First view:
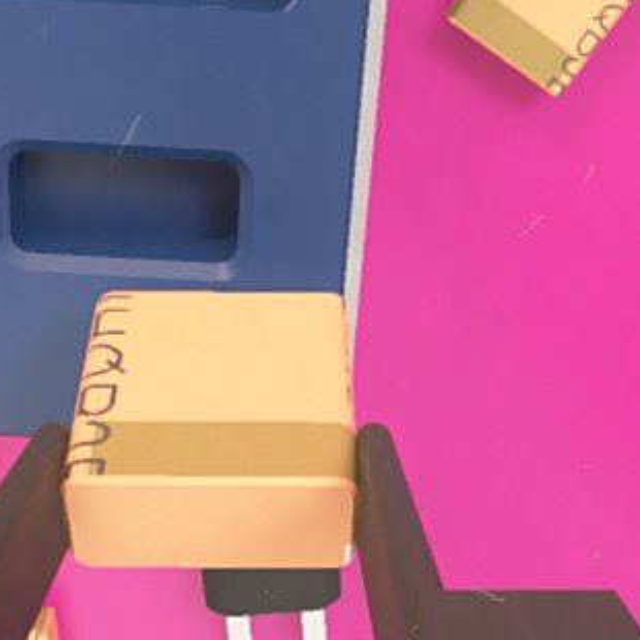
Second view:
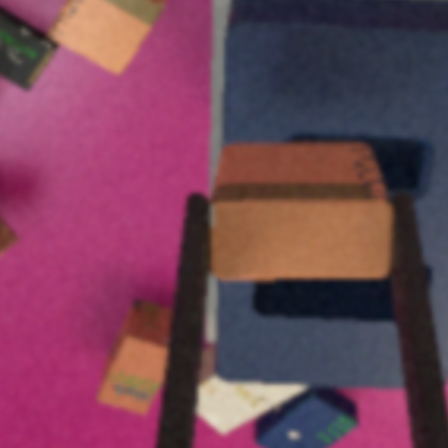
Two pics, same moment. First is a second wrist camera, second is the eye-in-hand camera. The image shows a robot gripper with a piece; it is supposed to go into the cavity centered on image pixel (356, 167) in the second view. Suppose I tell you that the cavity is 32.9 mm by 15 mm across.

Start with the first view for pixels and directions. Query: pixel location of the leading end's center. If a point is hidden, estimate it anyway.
[223, 334]
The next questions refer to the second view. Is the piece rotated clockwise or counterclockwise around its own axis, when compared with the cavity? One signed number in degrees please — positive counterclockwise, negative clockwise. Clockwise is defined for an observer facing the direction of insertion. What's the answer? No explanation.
3.3
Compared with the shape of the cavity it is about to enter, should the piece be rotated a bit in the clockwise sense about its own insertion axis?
Yes
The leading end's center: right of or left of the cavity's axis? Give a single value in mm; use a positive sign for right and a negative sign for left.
-13.7
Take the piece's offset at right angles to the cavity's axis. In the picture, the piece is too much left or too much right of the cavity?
Too much left
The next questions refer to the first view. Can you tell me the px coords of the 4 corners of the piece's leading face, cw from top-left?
[100, 293], [343, 294], [339, 373], [110, 372]
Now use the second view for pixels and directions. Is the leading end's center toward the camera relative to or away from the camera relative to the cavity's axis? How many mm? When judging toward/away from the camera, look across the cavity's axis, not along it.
toward, 12.5 mm
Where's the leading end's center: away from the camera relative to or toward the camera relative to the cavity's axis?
toward
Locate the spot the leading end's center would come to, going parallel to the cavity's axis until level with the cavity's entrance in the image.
[294, 128]
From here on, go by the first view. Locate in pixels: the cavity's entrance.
[122, 211]
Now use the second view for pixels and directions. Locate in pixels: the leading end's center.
[295, 175]
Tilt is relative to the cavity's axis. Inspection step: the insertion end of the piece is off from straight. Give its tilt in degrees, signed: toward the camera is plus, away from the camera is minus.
-15.9°
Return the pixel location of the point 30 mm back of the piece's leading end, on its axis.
[299, 230]
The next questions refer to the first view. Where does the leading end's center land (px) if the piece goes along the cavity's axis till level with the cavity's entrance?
[228, 287]
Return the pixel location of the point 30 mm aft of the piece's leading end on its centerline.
[212, 495]
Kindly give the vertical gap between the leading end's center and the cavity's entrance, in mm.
19.1 mm
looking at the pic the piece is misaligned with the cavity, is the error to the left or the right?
to the right
